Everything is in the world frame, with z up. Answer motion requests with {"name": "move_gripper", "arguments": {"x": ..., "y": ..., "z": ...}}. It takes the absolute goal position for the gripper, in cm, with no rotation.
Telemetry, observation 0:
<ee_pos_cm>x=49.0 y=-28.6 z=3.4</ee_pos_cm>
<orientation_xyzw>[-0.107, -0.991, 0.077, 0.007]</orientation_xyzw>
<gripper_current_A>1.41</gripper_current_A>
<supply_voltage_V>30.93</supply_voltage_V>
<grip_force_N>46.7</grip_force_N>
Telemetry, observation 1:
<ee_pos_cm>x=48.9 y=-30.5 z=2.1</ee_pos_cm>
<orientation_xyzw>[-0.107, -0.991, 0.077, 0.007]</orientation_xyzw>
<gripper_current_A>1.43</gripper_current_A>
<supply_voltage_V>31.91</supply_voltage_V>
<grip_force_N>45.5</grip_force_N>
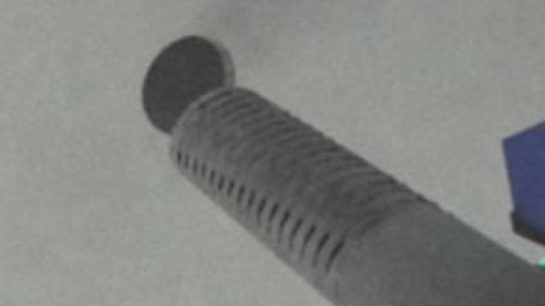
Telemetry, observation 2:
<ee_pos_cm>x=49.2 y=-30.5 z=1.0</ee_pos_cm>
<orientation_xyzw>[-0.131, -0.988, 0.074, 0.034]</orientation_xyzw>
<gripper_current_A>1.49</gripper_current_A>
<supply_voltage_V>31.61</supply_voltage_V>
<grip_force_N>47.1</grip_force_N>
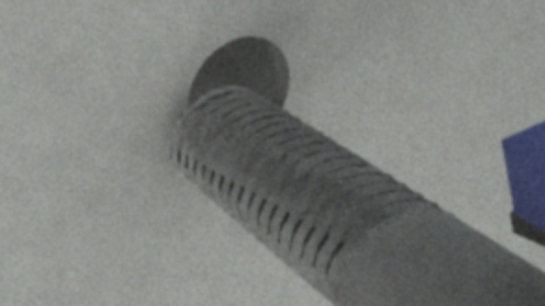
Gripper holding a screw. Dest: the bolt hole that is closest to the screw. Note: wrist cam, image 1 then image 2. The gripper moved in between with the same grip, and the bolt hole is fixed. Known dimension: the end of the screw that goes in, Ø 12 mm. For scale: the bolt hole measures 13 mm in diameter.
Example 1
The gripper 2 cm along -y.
{"name": "move_gripper", "arguments": {"x": 49.2, "y": -32.5, "z": 1.0}}

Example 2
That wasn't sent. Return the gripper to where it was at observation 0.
{"name": "move_gripper", "arguments": {"x": 49.0, "y": -28.6, "z": 3.4}}

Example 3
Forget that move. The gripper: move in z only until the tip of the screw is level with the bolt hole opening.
{"name": "move_gripper", "arguments": {"x": 49.2, "y": -30.5, "z": 0.8}}
